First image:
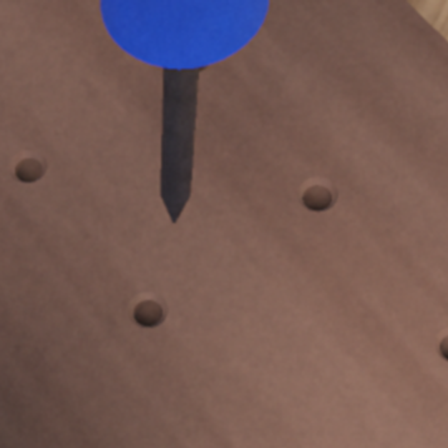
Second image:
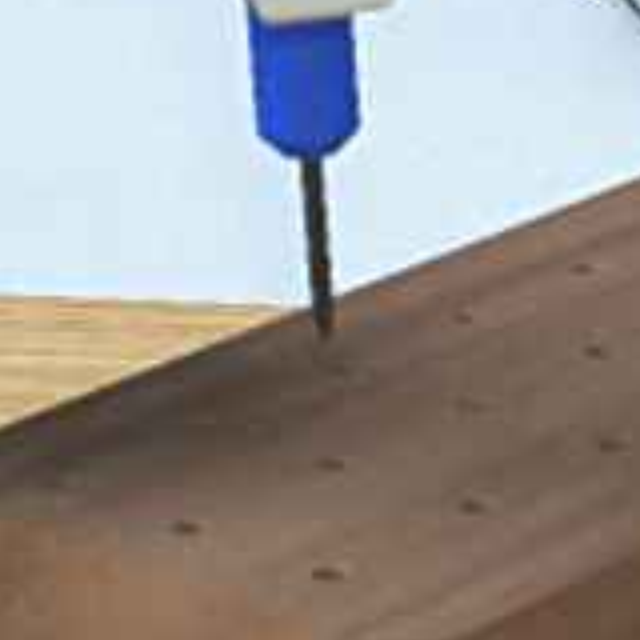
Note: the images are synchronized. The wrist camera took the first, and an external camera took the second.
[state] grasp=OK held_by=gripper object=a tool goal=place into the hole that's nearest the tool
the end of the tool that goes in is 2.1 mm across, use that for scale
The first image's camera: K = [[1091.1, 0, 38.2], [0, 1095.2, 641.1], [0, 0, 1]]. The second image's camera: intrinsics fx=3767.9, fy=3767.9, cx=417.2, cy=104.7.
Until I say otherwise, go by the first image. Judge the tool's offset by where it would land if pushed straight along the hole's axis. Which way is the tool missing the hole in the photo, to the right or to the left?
It's missing it to the right.
